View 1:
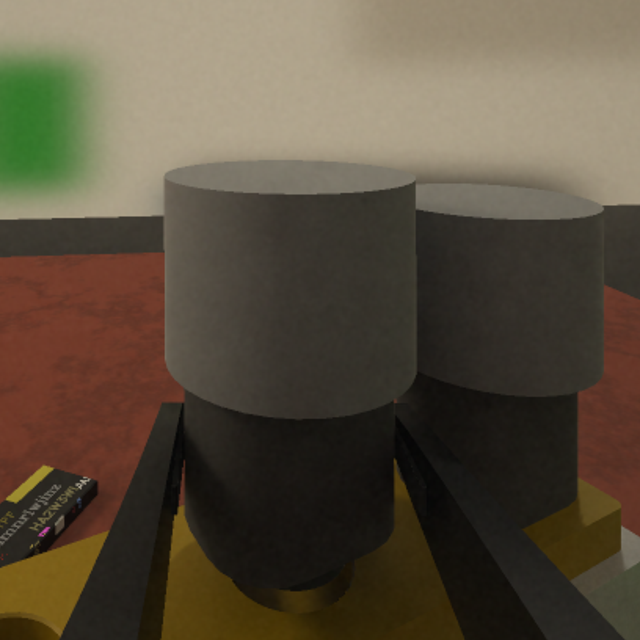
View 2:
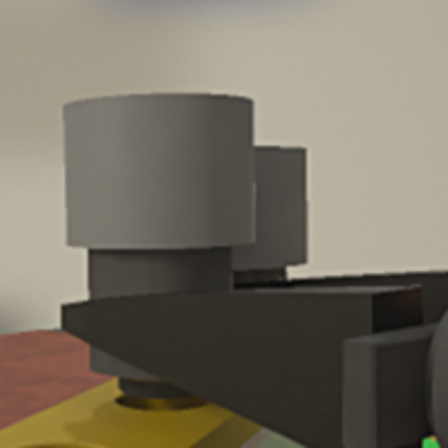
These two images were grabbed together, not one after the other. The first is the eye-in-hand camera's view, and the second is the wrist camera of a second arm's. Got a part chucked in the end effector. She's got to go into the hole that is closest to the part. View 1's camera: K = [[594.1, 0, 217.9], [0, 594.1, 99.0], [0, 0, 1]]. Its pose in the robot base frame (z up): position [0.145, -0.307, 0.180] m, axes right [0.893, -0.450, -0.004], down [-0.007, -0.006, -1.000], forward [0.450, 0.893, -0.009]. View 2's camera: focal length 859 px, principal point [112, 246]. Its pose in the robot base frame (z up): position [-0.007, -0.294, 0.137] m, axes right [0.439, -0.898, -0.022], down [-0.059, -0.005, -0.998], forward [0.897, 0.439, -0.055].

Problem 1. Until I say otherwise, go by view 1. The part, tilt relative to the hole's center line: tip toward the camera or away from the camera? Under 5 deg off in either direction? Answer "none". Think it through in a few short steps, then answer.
Tip at [288, 543]
50 mm back along its center line: [287, 312]
If it were straight, that would be at [287, 312]
The difference has a component of 0.0 px toward the camera
At about 1.7 px/mm, that's 0.0 / 1.7 = 0.0 mm
Its rear end leans asin(0.0 / 50) = 0° that way
Answer: none
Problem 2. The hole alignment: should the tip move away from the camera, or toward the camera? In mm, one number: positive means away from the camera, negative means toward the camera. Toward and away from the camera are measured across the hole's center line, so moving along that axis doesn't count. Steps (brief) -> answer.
View 1: tip at [288, 543], hole at [288, 556]
View 2: tip at [163, 388], hole at [163, 399]
Let g be the gap along the axis, d the offset away from view 1's camera, and s the offset to the right in view 1
s ≈ -0.1 mm
In view 1 it looks 2.3 mm out along the axis: 0.79 g + 0.61 d = 2.3
In view 2 it looks 2.9 mm out along the axis: 0.97 g + 0.19 d + 0.13 s = 2.9
Solving: g = 3.0 mm, d = -0.2 mm
Answer: +0.2
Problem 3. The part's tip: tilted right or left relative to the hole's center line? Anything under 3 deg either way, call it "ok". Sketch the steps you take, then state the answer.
Tip at [288, 543]
50 mm back along its center line: [287, 312]
If it were straight, that would be at [287, 312]
The difference has a component of 0.3 px left
At about 4.68 px/mm, that's 0.3 / 4.68 = 0.1 mm
Its rear end leans asin(0.1 / 50) = 0° that way
Answer: ok
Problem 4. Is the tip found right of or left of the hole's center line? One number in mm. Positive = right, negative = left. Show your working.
Tip at [288, 543], hole at [288, 556]
Gap along the axis ≈ 3.0 mm
Pushed straight in, it lands at [288, 557]
Its miss has a component of 0.3 px left
Scale that way ≈ 4.68 px/mm
Offset = 0.3 / 4.68 = 0.1 mm
Answer: -0.1
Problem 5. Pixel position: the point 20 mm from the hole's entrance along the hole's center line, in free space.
[288, 464]
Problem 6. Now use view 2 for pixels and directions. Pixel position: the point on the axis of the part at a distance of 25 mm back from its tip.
[161, 301]
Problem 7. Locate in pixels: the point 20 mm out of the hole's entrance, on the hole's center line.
[162, 329]
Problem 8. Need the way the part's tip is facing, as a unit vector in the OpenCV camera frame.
[0.02, 1.00, 0.06]
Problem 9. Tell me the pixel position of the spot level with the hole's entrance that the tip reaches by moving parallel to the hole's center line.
[163, 399]
